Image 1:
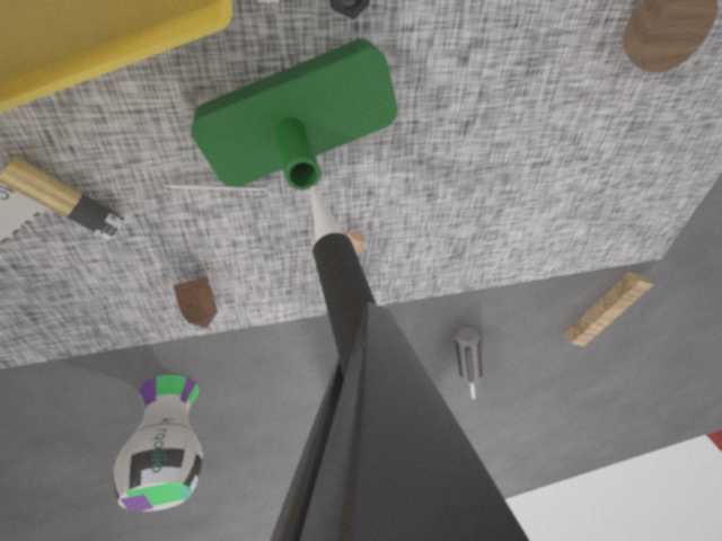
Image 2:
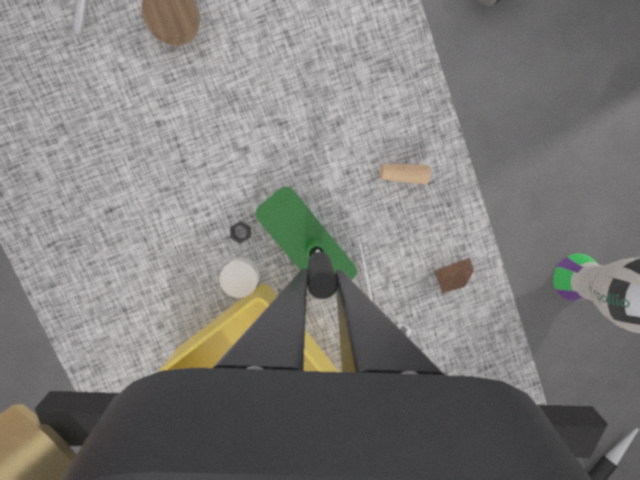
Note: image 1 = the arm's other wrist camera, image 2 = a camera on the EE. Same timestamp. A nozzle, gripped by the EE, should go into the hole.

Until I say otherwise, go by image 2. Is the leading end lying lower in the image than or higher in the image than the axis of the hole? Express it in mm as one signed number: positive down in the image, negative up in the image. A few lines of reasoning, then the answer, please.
Leading end at (317, 251), hole at (316, 253)
Gap along the axis ≈ 9.0 mm
Pushed straight in, it lands at (317, 249)
Its miss has a component of 4.2 px up in the image
Scale that way ≈ 1.45 px/mm
Offset = 4.2 / 1.45 = 2.9 mm
So: -2.9
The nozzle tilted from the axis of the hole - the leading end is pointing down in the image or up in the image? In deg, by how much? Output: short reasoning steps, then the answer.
Leading end at (317, 251)
50 mm back along its center line: (319, 266)
If it were straight, that would be at (323, 264)
The difference has a component of 1.5 px down in the image
At about 1.91 px/mm, that's 1.5 / 1.91 = 0.8 mm
Its rear end leans asin(0.8 / 50) = 1° that way, so its leading end points up in the image
So: 1 degree up
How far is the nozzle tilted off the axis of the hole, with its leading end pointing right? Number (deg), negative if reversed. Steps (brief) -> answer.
Leading end at (317, 251)
50 mm back along its center line: (319, 266)
If it were straight, that would be at (323, 264)
The difference has a component of 3.8 px left
At about 1.93 px/mm, that's 3.8 / 1.93 = 2.0 mm
Its rear end leans asin(2.0 / 50) = 2° that way, so its leading end points right
So: 2
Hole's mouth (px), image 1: (303, 174)
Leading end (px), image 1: (313, 188)
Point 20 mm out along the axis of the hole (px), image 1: (310, 201)
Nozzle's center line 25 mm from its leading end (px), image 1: (324, 222)
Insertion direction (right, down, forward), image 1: [-0.24, -0.65, 0.72]
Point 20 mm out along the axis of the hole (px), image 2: (318, 258)
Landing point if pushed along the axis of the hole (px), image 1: (310, 177)
